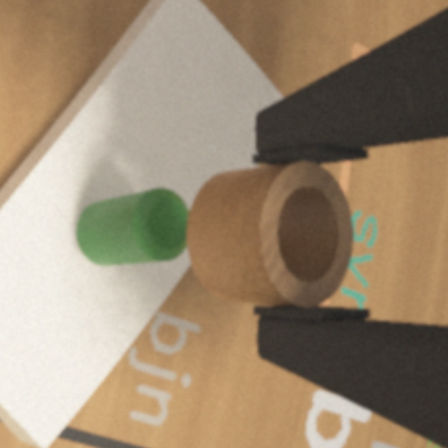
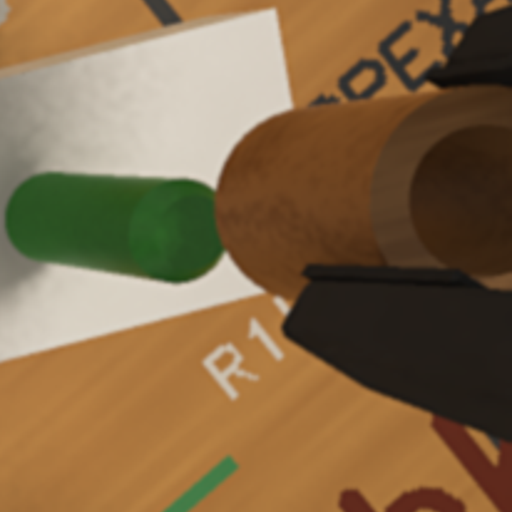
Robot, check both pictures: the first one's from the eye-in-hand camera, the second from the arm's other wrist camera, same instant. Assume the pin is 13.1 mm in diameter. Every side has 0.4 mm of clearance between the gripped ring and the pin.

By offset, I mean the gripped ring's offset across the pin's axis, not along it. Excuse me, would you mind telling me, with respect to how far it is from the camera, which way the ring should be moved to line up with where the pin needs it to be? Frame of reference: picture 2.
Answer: Farther from the camera
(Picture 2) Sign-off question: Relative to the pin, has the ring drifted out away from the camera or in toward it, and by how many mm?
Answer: In toward the camera, 1.2 mm
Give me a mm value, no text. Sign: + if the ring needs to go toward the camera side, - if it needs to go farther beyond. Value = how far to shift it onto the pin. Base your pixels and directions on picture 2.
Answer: -1.2
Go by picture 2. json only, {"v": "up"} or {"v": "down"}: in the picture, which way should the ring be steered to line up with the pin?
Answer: {"v": "down"}
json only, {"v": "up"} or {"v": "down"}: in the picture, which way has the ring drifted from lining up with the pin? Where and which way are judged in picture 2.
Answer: {"v": "up"}
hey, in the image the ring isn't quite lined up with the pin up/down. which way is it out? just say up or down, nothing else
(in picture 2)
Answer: up
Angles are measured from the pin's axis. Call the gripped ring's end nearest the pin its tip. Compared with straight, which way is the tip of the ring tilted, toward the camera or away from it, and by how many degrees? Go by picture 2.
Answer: Away from the camera, 3°
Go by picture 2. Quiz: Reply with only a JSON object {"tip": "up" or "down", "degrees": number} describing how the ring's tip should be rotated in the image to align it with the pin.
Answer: {"tip": "up", "degrees": 5}
